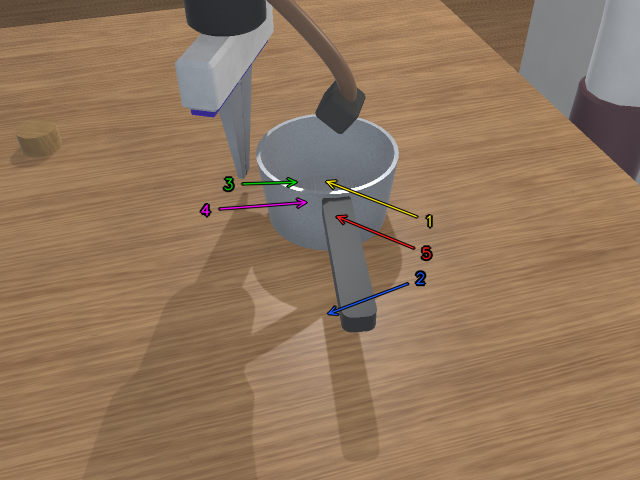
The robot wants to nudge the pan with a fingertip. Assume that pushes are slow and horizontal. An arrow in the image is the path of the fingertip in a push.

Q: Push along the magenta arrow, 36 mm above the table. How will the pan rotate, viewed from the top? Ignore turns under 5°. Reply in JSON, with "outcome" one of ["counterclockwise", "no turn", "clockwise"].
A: {"outcome": "counterclockwise"}

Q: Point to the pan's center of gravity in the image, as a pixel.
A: [328, 193]
